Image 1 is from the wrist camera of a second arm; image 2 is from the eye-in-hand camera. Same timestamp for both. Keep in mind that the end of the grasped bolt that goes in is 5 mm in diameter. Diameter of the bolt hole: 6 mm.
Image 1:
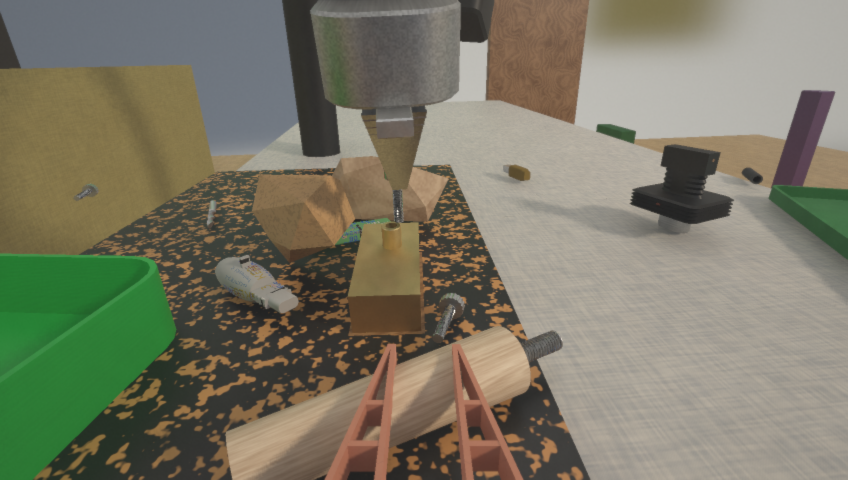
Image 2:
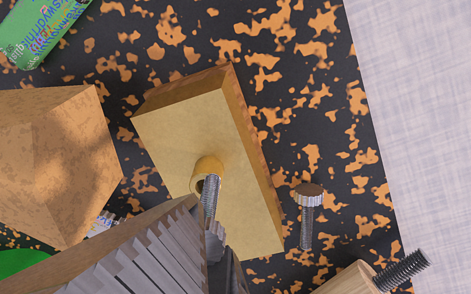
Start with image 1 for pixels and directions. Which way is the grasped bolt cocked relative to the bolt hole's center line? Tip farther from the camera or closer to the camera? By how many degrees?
0°
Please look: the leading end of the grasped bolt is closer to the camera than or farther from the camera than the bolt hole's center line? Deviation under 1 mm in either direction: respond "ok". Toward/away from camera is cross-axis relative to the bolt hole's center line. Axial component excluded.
farther
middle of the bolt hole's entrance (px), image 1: (391, 225)
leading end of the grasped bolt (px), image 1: (398, 220)
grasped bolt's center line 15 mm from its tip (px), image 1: (397, 193)
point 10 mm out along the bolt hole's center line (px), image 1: (390, 207)
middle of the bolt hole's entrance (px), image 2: (204, 187)
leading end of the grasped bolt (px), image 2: (213, 179)
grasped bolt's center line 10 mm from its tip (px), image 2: (208, 199)
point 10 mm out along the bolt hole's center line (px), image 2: (199, 207)
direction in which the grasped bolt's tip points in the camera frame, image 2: [0.05, -0.46, 0.89]
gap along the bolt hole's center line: 1 mm
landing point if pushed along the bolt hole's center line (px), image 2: (213, 177)
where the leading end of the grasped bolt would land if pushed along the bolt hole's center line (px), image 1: (399, 223)
